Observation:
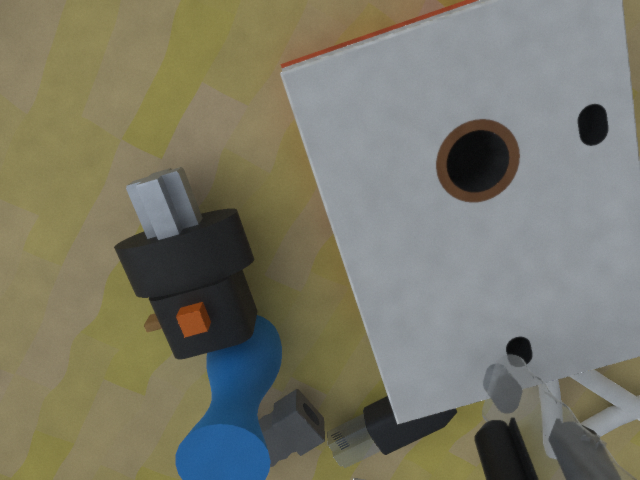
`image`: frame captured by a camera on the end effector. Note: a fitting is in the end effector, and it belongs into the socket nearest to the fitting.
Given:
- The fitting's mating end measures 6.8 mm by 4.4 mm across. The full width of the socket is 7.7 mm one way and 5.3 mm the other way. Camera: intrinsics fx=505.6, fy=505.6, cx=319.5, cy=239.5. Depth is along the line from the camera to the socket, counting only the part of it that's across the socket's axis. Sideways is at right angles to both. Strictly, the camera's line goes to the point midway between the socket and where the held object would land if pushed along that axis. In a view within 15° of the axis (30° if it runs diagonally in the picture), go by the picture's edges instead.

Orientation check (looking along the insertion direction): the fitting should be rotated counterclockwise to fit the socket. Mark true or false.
True
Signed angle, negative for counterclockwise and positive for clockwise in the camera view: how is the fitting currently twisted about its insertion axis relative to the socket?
30°
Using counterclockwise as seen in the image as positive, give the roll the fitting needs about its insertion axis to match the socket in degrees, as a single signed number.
30
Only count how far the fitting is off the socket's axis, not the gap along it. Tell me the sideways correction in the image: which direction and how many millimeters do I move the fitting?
Right, 7.3 mm
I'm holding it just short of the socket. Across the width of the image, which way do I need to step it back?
To the right.
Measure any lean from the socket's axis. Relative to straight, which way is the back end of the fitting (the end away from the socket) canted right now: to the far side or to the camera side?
Camera side
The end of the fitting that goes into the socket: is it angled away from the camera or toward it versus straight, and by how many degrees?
Away from the camera, 9°
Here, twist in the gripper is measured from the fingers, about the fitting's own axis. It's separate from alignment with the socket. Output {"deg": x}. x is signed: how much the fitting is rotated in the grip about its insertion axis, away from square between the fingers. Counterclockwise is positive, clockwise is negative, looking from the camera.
{"deg": -10}
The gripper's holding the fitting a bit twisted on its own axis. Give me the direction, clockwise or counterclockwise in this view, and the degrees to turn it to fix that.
Counterclockwise, 10°
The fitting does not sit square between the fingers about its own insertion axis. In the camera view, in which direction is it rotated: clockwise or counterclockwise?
Clockwise
